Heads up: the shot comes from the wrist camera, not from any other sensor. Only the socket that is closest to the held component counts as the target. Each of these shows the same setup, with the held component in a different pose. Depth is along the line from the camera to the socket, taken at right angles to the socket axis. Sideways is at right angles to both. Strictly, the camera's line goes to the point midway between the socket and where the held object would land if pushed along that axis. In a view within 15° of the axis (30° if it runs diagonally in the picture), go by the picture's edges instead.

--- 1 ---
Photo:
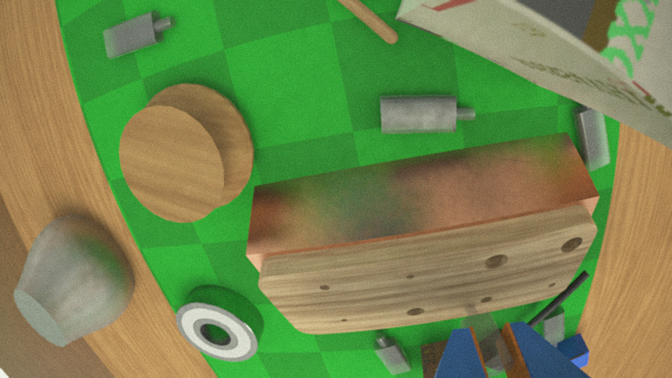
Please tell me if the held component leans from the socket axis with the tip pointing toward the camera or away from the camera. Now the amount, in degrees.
16 deg away
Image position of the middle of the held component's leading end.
(469,307)
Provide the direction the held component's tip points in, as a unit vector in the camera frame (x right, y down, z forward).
[-0.04, -0.44, 0.90]

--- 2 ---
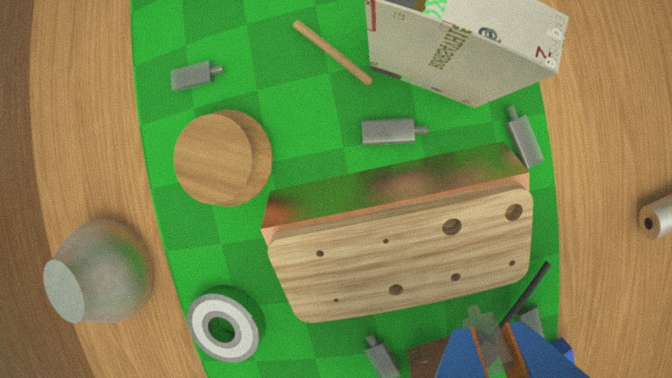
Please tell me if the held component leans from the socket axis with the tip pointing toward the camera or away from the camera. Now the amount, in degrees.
1 deg away
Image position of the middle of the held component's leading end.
(472,308)
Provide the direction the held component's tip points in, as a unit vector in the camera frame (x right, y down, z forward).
[0.02, -0.40, 0.91]

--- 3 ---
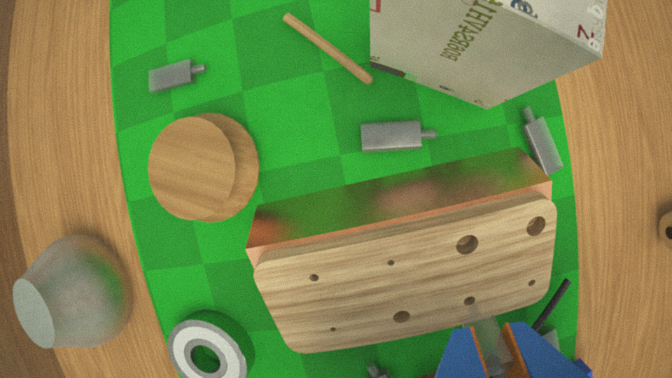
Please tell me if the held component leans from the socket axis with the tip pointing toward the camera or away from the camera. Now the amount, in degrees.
0 deg
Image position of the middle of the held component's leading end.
(472,308)
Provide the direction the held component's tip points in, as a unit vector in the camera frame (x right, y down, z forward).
[0.02, -0.40, 0.91]

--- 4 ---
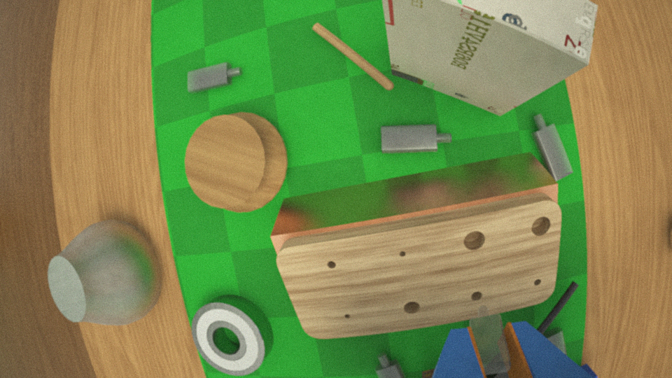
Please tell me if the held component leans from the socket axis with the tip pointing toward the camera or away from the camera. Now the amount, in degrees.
4 deg away
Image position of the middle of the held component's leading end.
(482,309)
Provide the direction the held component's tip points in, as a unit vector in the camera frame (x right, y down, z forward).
[0.22, -0.35, 0.91]

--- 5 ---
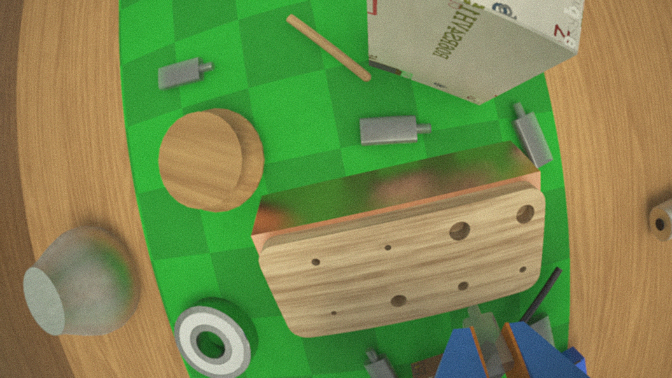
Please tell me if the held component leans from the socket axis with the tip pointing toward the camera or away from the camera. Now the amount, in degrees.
0 deg
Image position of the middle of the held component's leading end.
(472,308)
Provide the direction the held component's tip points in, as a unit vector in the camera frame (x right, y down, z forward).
[0.02, -0.40, 0.91]

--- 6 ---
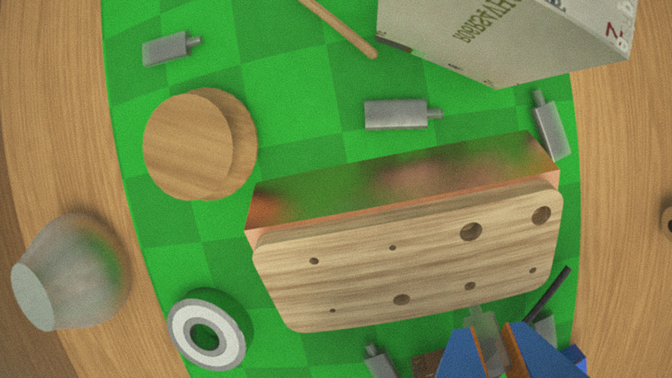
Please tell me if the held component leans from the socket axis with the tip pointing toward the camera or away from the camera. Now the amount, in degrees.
0 deg
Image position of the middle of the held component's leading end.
(473,305)
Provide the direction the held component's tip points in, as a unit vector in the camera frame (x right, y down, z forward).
[0.02, -0.50, 0.86]
